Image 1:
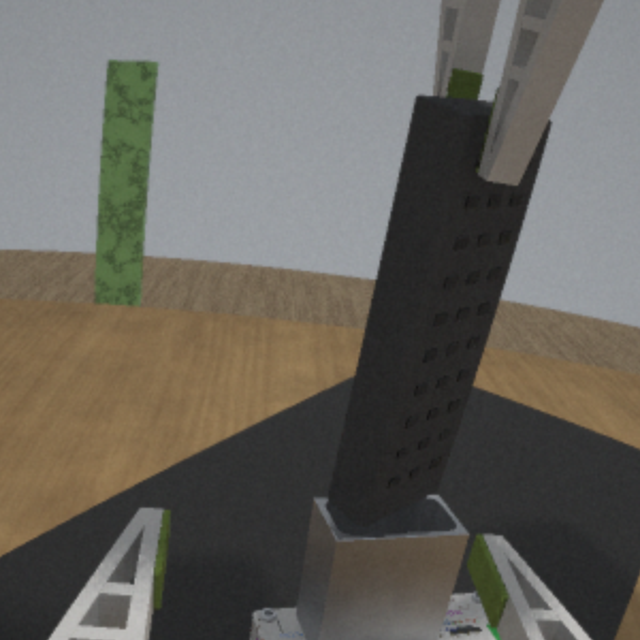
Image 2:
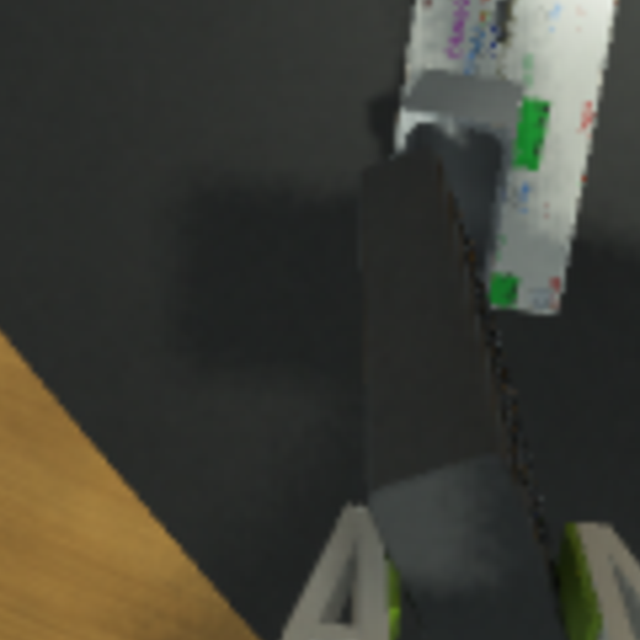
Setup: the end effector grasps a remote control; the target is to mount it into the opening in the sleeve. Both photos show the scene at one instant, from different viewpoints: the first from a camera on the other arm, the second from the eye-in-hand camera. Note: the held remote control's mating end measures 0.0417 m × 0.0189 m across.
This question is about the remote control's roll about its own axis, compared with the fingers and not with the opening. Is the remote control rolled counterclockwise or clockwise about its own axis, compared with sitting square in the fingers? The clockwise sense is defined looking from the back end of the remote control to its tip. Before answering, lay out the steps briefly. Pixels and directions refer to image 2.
Across its tip, its midline runs from (388, 247) to (460, 223)
Square in the fingers, that would run from (386, 231) to (461, 239)
So it's rolled about 26° counterclockwise
=> counterclockwise

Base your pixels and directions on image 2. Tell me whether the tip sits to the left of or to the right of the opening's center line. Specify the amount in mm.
left, 2.9 mm

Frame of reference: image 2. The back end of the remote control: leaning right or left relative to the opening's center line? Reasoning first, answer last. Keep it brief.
Tip at (424, 235)
50 mm back along its center line: (438, 324)
If it were straight, that would be at (396, 314)
The difference has a component of 43.2 px right
At about 5.07 px/mm, that's 43.2 / 5.07 = 8.5 mm
Its back end leans asin(8.5 / 50) = 10° that way, so its tip points left
=> right

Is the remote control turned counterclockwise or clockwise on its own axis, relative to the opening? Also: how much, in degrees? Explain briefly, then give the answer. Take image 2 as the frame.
Across its tip, its midline runs from (388, 247) to (460, 223)
Matched to the opening, that would run from (386, 231) to (461, 239)
So it's rolled about 26° counterclockwise
=> counterclockwise, 26°

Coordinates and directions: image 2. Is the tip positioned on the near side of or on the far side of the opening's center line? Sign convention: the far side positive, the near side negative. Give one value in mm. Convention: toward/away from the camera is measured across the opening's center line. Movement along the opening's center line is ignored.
+3.5

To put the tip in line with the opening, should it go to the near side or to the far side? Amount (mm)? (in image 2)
near side, 3.5 mm
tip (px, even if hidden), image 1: (384, 494)
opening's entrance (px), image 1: (391, 515)
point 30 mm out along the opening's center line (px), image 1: (407, 440)
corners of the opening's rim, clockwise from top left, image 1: (321, 500), (435, 497), (461, 530), (341, 535)
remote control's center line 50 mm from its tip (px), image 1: (417, 374)
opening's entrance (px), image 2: (443, 218)
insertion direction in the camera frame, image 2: [0.10, -0.53, 0.84]
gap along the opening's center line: 6.8 mm
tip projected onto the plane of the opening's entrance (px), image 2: (427, 227)
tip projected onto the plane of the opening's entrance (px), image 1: (380, 510)

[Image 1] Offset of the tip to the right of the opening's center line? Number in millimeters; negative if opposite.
-4.1
